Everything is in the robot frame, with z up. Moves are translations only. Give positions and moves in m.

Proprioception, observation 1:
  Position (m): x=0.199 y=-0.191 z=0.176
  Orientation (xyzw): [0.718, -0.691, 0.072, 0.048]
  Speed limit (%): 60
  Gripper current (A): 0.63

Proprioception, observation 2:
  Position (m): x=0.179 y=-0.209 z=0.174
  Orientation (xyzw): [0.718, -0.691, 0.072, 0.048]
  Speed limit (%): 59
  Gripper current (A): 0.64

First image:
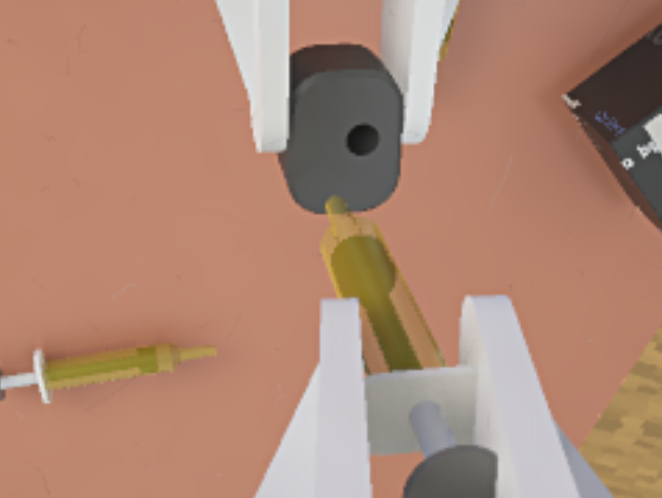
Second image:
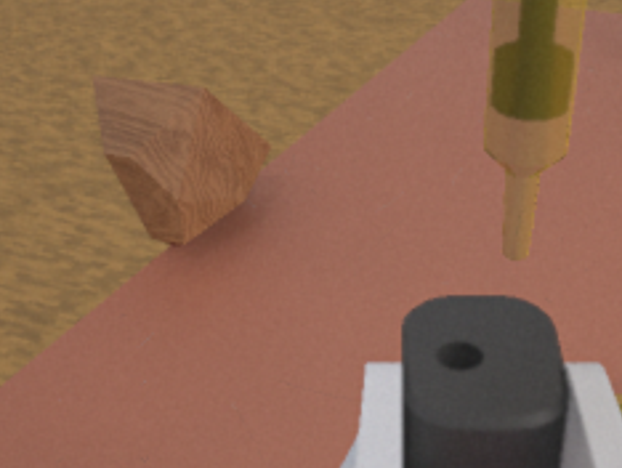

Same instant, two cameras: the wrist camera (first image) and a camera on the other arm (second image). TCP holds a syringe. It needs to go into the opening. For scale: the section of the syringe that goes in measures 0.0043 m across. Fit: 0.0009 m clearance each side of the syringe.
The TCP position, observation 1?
x=0.199 y=-0.191 z=0.176

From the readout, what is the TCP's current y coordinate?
-0.209 m
